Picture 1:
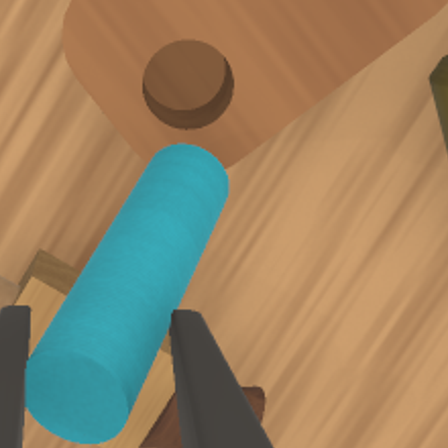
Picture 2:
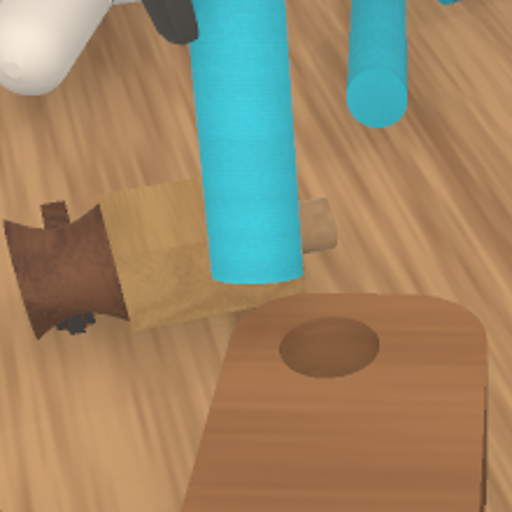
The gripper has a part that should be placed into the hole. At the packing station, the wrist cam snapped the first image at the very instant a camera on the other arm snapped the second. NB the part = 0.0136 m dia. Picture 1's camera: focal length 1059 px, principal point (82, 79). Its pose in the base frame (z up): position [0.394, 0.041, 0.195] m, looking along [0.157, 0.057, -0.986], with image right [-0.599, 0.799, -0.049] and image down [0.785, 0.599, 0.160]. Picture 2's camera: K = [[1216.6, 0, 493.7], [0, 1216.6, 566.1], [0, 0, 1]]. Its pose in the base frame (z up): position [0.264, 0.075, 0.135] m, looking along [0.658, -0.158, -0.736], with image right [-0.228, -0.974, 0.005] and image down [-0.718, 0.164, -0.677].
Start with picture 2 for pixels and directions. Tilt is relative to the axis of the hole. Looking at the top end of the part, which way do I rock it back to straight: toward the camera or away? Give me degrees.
Toward the camera, 23°

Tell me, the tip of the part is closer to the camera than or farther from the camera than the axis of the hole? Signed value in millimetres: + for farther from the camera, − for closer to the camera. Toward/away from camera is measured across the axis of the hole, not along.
+11.4

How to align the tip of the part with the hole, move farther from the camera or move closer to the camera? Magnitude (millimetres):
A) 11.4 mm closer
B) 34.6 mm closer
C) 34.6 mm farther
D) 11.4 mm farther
A

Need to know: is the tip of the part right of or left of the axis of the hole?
left

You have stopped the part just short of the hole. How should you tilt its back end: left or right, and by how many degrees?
Left, 4°

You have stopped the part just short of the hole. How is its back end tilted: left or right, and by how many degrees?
Right, 4°
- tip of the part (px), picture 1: (187, 181)
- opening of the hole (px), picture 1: (187, 85)
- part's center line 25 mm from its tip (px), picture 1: (141, 268)
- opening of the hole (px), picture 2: (329, 346)
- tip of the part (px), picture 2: (257, 274)
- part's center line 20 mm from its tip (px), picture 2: (246, 134)
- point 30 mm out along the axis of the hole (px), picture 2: (308, 160)
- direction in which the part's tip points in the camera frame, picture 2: [0.00, 0.91, 0.41]
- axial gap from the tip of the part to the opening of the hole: 6.1 mm
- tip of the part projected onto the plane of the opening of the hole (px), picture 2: (263, 308)
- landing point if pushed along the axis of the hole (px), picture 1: (185, 172)
